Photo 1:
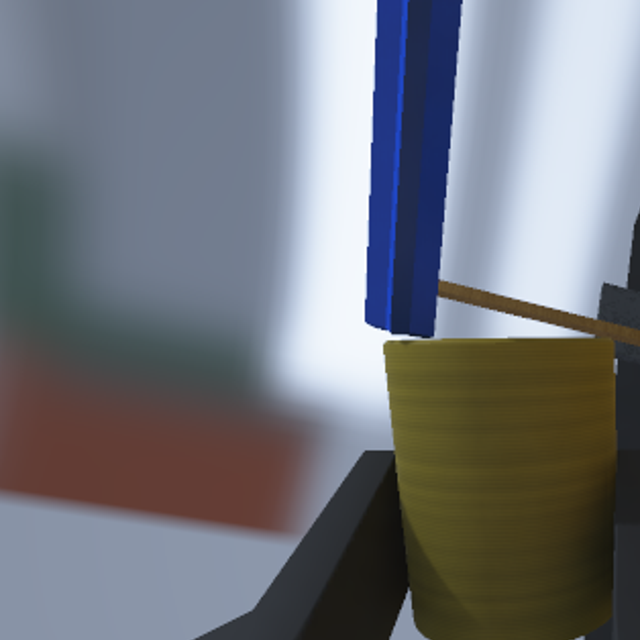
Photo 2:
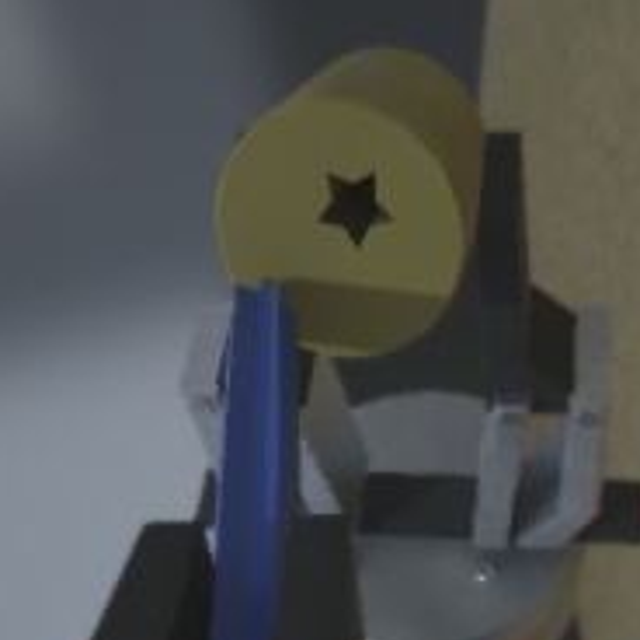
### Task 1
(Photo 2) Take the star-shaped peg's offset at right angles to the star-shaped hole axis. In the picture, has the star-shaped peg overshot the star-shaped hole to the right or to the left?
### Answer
It has overshot to the left.
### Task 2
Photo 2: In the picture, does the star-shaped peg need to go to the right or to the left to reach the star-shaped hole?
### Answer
It needs to go to the right.
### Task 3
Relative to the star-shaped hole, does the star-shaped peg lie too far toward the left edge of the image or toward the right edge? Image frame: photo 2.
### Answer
It lies too far toward the left edge.
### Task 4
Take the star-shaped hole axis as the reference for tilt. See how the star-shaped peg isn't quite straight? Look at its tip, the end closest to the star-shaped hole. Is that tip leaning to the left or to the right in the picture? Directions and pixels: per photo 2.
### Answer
Left
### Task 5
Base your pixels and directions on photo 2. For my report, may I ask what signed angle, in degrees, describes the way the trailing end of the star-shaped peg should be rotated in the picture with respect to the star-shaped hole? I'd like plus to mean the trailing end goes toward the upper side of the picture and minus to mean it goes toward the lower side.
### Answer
+8°
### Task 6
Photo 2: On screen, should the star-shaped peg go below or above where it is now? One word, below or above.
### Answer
above
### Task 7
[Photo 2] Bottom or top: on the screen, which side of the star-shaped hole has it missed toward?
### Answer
bottom
